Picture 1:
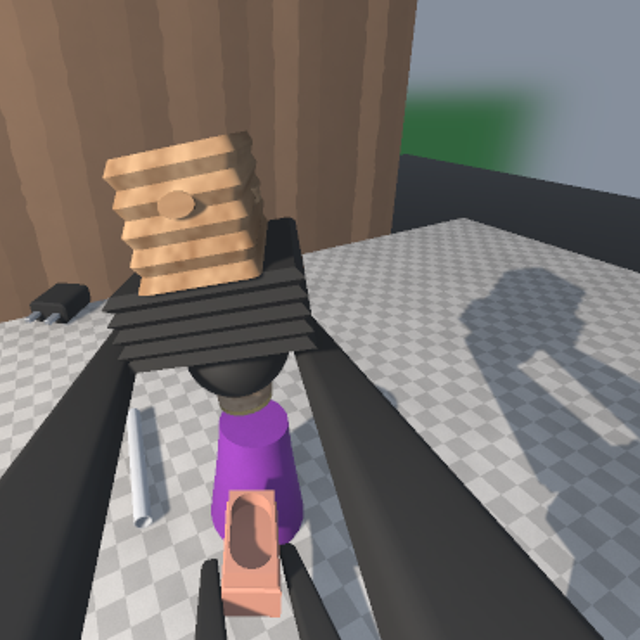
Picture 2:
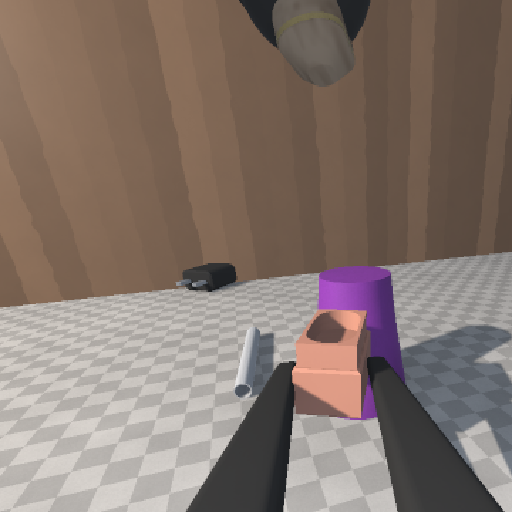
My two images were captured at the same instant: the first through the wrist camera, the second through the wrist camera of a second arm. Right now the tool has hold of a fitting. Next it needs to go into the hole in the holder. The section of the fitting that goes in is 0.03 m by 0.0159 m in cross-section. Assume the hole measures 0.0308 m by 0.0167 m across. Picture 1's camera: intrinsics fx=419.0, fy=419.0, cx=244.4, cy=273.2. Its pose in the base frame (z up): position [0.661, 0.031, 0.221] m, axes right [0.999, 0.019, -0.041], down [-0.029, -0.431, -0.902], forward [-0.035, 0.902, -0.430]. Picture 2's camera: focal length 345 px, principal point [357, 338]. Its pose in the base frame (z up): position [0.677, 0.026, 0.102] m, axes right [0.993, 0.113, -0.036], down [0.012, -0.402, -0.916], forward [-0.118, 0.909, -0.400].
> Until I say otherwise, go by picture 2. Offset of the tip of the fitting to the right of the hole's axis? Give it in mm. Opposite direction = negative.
-0.9

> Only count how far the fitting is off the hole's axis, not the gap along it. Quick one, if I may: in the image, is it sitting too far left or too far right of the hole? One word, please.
left

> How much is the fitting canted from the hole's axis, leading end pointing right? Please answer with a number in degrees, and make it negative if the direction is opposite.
+10

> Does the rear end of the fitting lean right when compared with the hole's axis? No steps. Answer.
no

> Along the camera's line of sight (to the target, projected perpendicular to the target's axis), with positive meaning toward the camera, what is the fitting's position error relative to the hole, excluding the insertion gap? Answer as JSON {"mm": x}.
{"mm": 3.9}

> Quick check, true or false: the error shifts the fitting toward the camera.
True

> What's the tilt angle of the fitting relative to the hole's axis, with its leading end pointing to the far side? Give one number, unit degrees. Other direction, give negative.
-8

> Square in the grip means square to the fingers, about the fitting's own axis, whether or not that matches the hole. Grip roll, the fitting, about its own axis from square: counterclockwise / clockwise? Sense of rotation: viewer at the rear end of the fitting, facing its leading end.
clockwise
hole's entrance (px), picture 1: [251, 527]
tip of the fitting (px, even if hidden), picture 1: [250, 396]
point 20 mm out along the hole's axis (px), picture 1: [251, 493]
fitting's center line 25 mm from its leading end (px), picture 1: [233, 325]
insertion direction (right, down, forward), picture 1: [0.01, 0.90, 0.43]
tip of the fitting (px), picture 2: [323, 76]
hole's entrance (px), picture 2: [335, 325]
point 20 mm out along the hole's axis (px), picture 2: [333, 268]
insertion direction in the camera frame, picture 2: [0.00, 0.92, 0.40]
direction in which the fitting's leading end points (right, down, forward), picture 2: [0.18, 0.95, 0.27]
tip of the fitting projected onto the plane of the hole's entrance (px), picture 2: [332, 329]
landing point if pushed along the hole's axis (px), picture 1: [250, 537]

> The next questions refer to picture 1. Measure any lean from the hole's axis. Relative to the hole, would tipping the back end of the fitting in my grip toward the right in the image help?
Yes

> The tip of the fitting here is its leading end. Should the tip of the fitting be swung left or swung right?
It should be swung left.
